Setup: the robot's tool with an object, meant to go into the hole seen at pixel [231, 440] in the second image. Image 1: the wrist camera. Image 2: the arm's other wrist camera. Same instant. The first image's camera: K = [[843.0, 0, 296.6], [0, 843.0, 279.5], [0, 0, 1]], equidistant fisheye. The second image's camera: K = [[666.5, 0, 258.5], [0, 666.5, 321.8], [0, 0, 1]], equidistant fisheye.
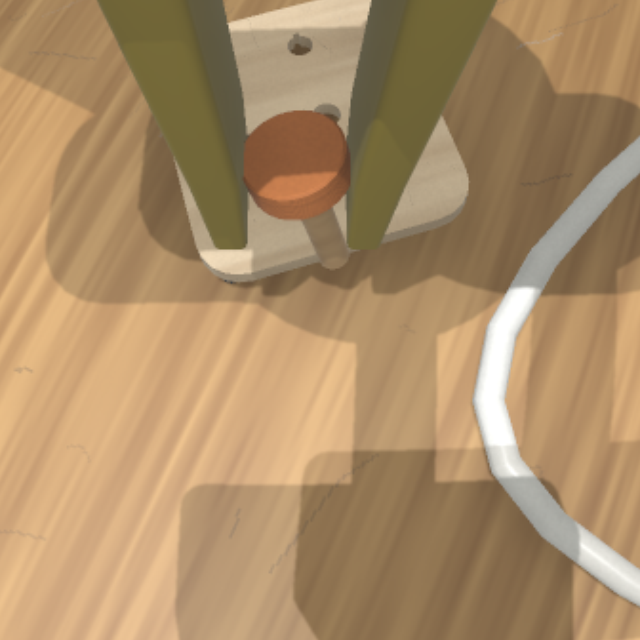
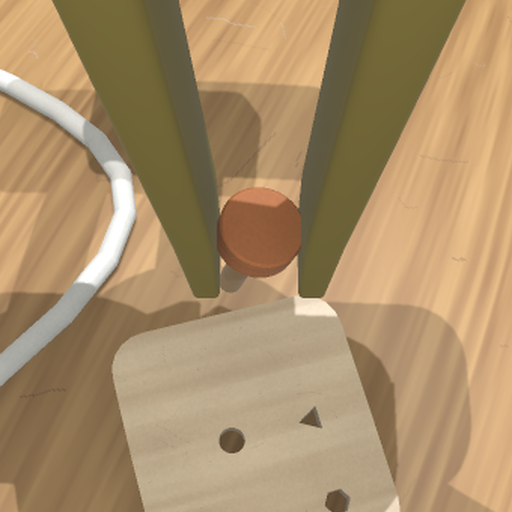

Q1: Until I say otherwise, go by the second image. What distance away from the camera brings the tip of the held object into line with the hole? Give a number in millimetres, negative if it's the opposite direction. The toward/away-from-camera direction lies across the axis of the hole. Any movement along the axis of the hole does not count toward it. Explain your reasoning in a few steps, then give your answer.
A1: The second image: leading end at (229, 281), hole at (231, 440)
The first image: leading end at (334, 256), hole at (326, 115)
Let g be the gap along the axis, d the offset away from the second image's camera, and s the offset to the right in the second image
s ≈ -4.1 mm
In the second image it looks 37.6 mm out along the axis: 0.18 g + 0.98 d + 0.07 s = 37.6
In the first image it looks -26.8 mm out along the axis: 0.57 g - 0.81 d + 0.09 s = -26.8
Solving: g = 6.8 mm, d = 37.4 mm
Final answer: -37.4
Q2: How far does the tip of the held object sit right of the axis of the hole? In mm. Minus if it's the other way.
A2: -4.1
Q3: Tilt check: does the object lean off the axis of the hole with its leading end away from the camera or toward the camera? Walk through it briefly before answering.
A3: Leading end at (229, 281)
30 mm back along its center line: (258, 233)
If it were straight, that would be at (233, 222)
The difference has a component of 7.8 px toward the camera
At about 4.34 px/mm, that's 7.8 / 4.34 = 1.8 mm
Its rear end leans asin(1.8 / 30) = 3° that way, so its leading end points away from the camera
Final answer: Away
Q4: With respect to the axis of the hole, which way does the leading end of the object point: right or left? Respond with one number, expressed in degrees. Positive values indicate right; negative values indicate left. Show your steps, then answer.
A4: Leading end at (229, 281)
30 mm back along its center line: (258, 233)
If it were straight, that would be at (233, 222)
The difference has a component of 25.9 px right
At about 4.96 px/mm, that's 25.9 / 4.96 = 5.2 mm
Its rear end leans asin(5.2 / 30) = 10° that way, so its leading end points left
Final answer: -10
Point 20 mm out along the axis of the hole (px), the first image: (322, 57)
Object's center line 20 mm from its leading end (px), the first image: (311, 200)
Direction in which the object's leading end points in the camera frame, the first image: [0.24, 0.46, 0.86]
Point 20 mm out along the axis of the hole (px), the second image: (234, 423)
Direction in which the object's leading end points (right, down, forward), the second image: [-0.24, 0.27, 0.93]
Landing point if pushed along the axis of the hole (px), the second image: (228, 293)
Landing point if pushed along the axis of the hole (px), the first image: (335, 272)
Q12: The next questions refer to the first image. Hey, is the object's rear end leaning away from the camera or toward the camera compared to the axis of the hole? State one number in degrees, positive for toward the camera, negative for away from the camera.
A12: -5
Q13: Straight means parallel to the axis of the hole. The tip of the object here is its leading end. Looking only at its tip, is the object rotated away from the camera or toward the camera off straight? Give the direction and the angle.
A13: Toward the camera, 5°
